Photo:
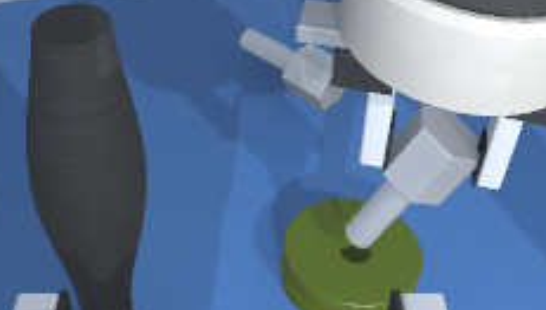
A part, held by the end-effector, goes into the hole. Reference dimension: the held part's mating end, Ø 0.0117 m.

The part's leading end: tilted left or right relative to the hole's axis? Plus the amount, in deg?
Left, 20.9°
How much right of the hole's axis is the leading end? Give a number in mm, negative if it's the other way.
-0.5
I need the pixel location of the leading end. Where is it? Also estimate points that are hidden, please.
[358, 235]
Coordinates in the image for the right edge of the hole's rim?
[370, 255]
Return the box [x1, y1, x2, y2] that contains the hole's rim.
[339, 238, 371, 263]
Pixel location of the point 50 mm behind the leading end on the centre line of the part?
[436, 150]
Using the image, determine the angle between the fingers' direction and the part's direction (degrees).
26.7°
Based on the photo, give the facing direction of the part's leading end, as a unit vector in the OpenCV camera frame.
[-0.43, 0.49, 0.76]
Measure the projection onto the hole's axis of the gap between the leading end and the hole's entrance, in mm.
12.4 mm
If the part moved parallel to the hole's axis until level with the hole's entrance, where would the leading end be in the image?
[352, 256]
